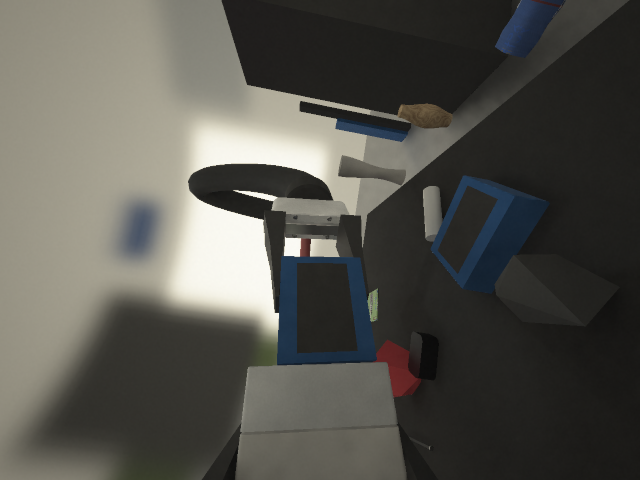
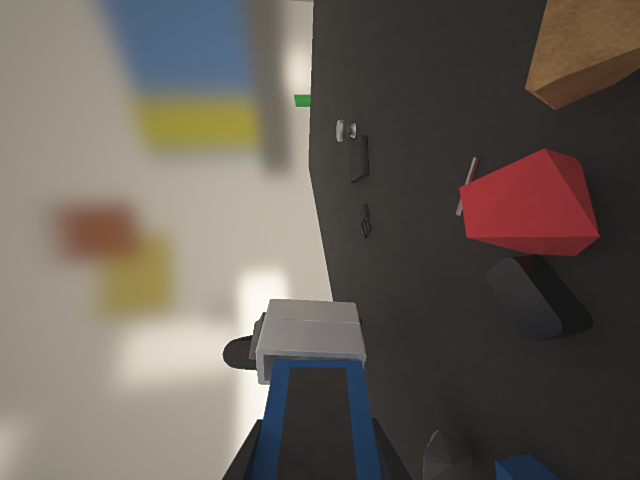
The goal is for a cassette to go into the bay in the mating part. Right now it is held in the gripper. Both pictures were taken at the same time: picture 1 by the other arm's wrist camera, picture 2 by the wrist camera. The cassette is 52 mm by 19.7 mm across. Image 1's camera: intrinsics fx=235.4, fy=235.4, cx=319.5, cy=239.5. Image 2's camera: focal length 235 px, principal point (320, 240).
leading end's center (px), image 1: (325, 364)
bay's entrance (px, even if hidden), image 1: (317, 367)
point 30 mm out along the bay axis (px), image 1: (316, 311)
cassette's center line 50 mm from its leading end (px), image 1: (320, 279)
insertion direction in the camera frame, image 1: [0.04, 0.83, -0.55]
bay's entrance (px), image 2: (310, 370)
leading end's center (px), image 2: (318, 369)
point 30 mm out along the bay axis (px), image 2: (308, 425)
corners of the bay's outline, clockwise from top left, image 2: (263, 354), (359, 358), (353, 384), (264, 381)
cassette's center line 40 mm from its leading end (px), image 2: (316, 451)
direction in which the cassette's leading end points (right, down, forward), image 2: [0.00, -0.45, 0.89]
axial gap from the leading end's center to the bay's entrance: 1.4 mm
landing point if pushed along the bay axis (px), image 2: (318, 367)
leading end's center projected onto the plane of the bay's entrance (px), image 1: (325, 367)
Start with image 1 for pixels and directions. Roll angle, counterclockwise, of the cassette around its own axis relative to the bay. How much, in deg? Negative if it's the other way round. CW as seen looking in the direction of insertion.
4
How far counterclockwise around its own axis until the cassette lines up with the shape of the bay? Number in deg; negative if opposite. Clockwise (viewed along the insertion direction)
-4
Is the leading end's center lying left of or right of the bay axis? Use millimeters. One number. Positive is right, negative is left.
4.4
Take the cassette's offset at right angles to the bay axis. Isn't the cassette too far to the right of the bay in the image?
Yes
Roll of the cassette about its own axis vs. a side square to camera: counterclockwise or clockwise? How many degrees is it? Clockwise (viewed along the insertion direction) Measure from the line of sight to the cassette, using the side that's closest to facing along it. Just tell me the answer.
counterclockwise, 9°
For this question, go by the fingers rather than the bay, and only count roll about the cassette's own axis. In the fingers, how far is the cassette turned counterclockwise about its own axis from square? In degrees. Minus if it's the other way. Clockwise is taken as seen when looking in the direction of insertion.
0
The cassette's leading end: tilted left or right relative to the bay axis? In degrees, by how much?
right, 1°
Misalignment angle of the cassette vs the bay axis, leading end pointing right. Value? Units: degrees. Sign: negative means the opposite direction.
1
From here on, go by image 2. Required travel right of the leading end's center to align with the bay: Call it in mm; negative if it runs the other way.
-4.7
